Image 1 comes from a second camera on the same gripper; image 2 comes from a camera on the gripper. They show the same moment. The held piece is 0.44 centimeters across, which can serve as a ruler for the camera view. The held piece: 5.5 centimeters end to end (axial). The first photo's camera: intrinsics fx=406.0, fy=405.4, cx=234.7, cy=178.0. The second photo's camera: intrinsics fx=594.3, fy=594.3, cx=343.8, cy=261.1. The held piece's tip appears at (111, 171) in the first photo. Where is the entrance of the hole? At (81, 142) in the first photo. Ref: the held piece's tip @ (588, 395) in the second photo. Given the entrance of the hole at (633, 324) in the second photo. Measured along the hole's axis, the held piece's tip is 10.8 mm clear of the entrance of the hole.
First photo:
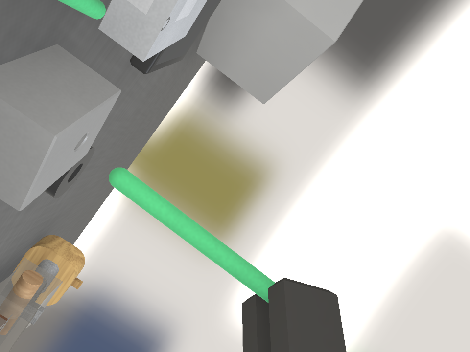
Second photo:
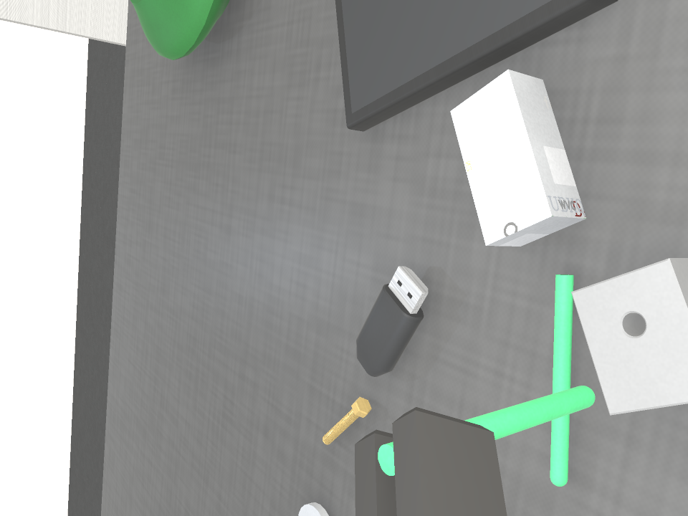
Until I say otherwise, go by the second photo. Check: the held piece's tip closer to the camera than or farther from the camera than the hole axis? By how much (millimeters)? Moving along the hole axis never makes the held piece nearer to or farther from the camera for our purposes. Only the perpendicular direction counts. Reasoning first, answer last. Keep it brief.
The second photo: leading end at (588, 395), hole at (633, 324)
The first photo: leading end at (111, 171), hole at (81, 142)
Let g be the gap along the axis, d the offset away from the second photo's camera, and s the offset downward in the second photo
s ≈ 12.0 mm
In the second photo it looks 10.4 mm out along the axis: 0.47 g + 0.88 d - 0.08 s = 10.4
In the first photo it looks 7.9 mm out along the axis: 0.98 g - 0.12 d - 0.16 s = 7.9
Solving: g = 10.9 mm, d = 7.1 mm
=> farther, 7.1 mm

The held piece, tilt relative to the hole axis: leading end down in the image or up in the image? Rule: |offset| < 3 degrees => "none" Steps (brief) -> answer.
Leading end at (588, 395)
50 mm back along its center line: (411, 452)
If it were straight, that would be at (402, 440)
The difference has a component of 12.8 px down in the image
At about 7.1 px/mm, that's 12.8 / 7.1 = 1.8 mm
Its rear end leans asin(1.8 / 50) = 2° that way, so its leading end points up in the image
=> none

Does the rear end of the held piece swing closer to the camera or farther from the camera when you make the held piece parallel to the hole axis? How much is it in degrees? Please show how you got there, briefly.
If it were straight, the held piece would be seen about 33° from end-on
It's seen about 31° from end-on
Its rear end leans 33 - 31 = 2° closer to the camera, so its leading end points farther from the camera
=> farther, 2 degrees
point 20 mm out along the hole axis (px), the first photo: (153, 191)
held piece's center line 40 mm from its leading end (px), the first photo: (262, 285)
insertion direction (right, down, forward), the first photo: [-0.80, -0.58, -0.15]
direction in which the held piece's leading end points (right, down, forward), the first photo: [-0.78, -0.62, -0.13]
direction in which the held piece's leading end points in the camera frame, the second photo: [0.78, -0.03, 0.63]
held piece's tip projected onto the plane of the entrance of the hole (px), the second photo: (617, 388)
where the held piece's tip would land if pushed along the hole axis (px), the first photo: (65, 139)
